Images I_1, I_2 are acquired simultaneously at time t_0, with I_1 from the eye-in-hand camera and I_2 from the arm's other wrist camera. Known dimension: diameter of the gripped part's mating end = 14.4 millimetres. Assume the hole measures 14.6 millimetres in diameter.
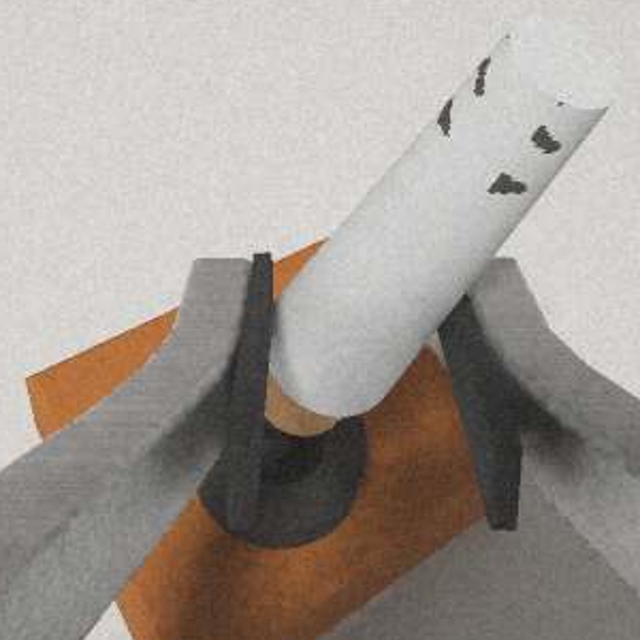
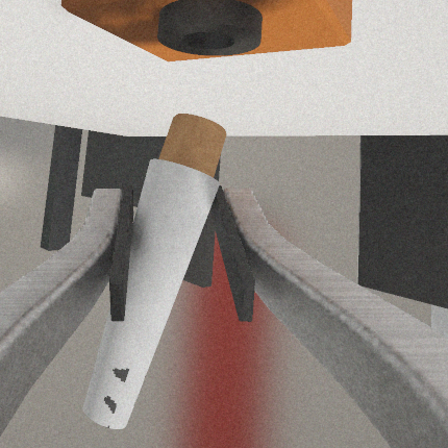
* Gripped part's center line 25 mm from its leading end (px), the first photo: [364, 303]
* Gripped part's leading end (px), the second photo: [200, 124]
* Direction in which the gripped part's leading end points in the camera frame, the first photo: [-0.32, 0.62, 0.72]
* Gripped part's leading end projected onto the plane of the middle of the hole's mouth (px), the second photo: [206, 35]
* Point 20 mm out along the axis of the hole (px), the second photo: [202, 112]
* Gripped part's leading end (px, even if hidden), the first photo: [297, 385]
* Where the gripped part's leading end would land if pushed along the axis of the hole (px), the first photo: [285, 468]
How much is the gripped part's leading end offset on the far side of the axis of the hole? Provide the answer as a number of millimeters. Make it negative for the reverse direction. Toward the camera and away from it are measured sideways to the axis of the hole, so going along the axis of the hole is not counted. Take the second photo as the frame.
-4.7
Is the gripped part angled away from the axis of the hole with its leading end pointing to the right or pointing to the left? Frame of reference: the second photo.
Right
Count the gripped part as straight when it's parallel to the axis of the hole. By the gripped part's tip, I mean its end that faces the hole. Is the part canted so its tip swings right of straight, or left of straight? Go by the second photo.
Right
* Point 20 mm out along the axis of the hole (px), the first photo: [289, 370]
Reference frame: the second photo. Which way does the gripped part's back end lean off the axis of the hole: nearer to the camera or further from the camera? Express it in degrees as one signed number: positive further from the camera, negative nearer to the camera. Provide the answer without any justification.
-10
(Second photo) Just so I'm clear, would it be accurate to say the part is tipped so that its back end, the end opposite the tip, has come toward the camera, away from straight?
Yes
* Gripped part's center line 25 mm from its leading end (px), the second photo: [169, 218]
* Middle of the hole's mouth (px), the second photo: [208, 41]
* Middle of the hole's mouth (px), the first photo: [280, 440]
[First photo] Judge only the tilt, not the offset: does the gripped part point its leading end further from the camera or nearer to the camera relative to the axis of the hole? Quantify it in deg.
7° further
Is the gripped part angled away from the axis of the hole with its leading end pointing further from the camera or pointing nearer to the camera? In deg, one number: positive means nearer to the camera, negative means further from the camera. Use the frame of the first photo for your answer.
-7
